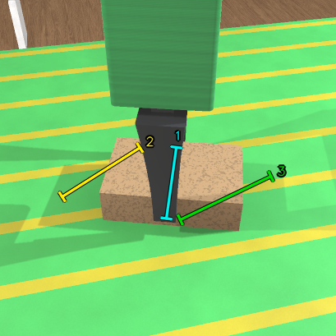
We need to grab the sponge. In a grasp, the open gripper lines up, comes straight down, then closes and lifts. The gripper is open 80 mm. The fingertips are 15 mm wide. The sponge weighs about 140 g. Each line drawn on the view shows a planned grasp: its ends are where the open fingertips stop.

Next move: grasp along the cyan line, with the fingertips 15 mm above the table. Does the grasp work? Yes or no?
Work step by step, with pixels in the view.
Open fingertips: (166, 218) and (176, 147)
Way in: clear.
The fingers overlap it by 13 mm from their tips.
Width at the pads: 64 mm
Once gripped, the pads press on it head-on.
Weight: about 140 g
Center of mass: (174, 181), 2 mm horizontally from the middle of where it's gripped
The pads can hold that.
Answer: Yes
